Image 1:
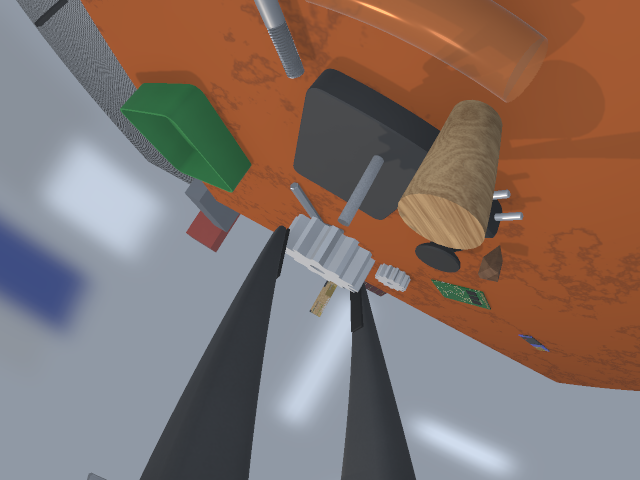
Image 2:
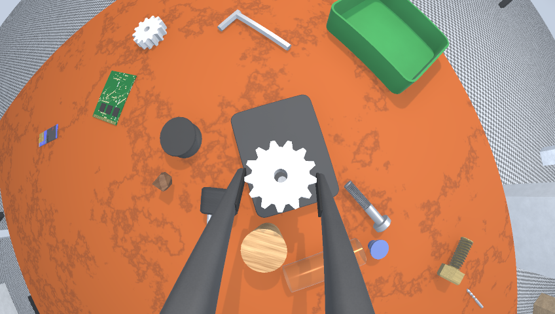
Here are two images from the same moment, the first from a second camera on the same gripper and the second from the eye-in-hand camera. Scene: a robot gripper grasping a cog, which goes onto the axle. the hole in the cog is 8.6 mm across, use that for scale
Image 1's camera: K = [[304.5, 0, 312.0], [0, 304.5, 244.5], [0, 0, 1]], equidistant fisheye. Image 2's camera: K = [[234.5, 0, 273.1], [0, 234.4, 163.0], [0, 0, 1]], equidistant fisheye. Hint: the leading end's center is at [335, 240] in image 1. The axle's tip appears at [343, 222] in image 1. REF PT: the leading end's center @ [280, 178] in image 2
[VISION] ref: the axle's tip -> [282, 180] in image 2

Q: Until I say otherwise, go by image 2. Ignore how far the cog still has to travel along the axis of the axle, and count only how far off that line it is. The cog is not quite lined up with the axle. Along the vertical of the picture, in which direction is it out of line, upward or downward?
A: Upward
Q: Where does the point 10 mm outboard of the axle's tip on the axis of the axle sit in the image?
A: [282, 180]
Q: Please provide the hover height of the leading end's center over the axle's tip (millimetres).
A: 9.5 mm
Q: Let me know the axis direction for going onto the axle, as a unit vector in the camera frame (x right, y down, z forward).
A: [0.03, 0.09, 1.00]
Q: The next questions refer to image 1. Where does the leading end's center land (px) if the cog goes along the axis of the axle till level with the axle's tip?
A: [343, 224]
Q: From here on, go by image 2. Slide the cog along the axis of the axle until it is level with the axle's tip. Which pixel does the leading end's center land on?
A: [280, 178]
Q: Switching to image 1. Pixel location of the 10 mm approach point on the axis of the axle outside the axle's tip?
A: [333, 239]
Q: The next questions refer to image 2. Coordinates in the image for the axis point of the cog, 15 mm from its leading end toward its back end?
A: [280, 176]
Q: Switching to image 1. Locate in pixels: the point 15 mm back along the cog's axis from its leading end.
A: [319, 265]
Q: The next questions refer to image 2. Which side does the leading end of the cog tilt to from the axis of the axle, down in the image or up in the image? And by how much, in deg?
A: Down, 3°
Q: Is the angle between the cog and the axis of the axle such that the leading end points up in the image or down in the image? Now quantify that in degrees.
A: Down, 3°
